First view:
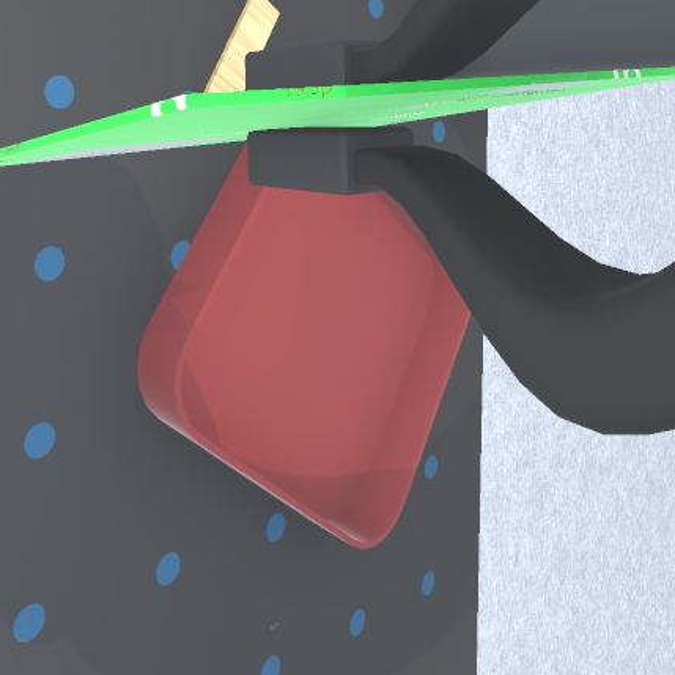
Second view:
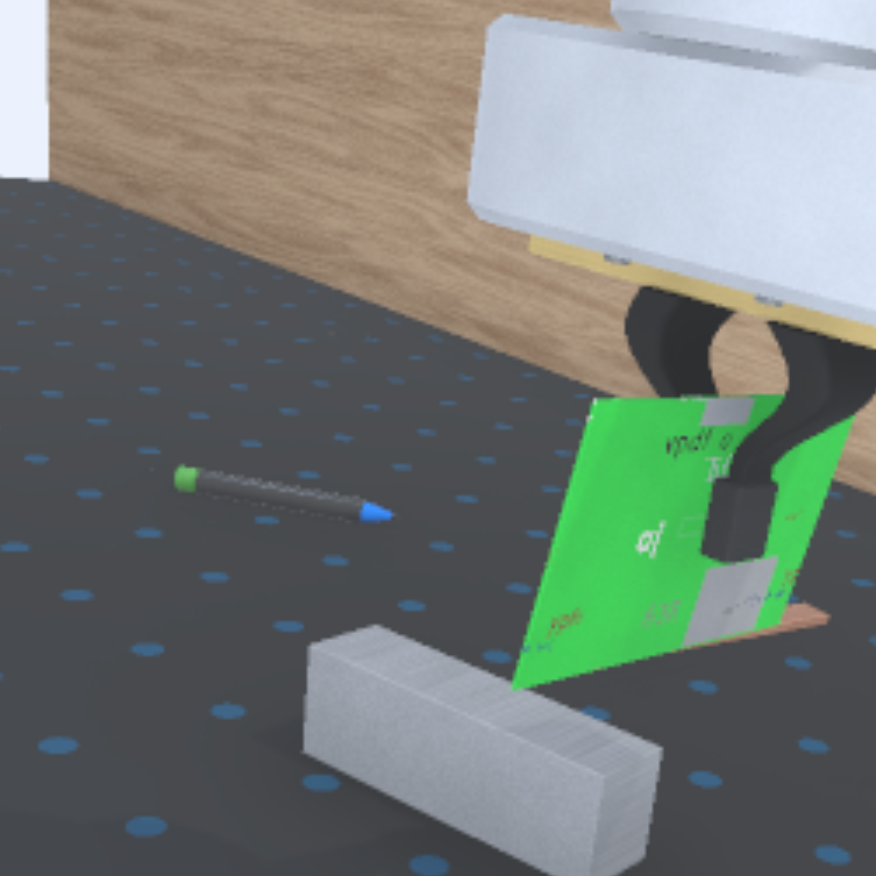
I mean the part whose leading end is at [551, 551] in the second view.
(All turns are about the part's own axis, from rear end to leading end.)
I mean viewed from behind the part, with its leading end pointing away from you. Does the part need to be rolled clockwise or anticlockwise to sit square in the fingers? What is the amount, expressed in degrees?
8 deg clockwise
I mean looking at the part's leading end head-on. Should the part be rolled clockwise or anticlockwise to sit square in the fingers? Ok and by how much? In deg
8 deg anticlockwise
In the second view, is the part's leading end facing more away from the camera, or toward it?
toward
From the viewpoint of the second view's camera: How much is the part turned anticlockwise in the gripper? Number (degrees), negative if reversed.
-8
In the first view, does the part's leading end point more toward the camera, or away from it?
away
